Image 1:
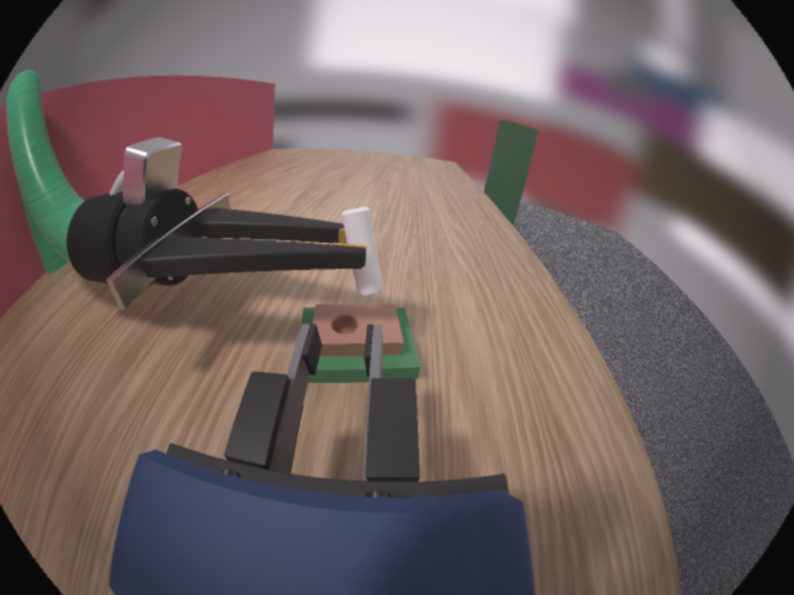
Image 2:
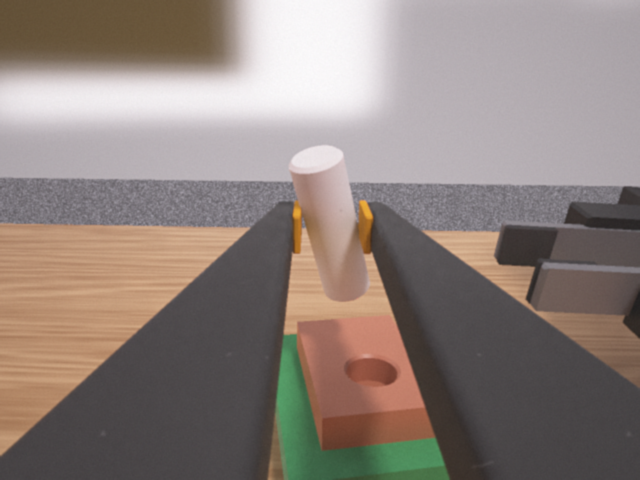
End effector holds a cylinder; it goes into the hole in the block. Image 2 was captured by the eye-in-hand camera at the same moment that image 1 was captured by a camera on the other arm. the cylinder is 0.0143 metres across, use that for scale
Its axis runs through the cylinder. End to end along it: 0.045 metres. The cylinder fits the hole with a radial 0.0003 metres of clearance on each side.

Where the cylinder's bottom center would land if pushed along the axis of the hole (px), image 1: (368, 318)
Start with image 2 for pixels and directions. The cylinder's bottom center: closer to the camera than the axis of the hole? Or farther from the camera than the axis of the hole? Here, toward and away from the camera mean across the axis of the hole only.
Farther
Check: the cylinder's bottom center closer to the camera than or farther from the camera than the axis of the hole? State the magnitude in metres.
Farther, 0.0122 m
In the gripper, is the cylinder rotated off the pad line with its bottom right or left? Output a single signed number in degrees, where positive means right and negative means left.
13
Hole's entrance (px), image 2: (372, 369)
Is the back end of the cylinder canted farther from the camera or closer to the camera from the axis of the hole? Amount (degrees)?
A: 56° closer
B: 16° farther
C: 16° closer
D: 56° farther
C
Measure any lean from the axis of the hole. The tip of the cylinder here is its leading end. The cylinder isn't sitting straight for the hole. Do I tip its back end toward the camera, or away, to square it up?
Away
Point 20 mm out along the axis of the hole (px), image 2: (375, 308)
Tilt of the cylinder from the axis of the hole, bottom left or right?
Right
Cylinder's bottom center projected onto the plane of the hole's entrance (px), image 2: (345, 345)
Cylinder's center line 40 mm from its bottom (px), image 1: (356, 218)
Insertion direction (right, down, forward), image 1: [-0.11, 0.80, 0.59]
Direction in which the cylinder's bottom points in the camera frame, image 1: [0.14, 0.91, 0.39]
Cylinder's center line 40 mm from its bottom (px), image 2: (318, 173)
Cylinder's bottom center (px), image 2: (347, 288)
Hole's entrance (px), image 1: (344, 324)
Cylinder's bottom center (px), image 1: (370, 290)
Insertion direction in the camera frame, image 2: [-0.01, 0.94, 0.33]
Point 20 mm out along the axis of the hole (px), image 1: (344, 296)
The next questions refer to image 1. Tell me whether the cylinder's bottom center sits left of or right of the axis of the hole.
Right
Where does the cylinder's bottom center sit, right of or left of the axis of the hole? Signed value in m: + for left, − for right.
-0.0137
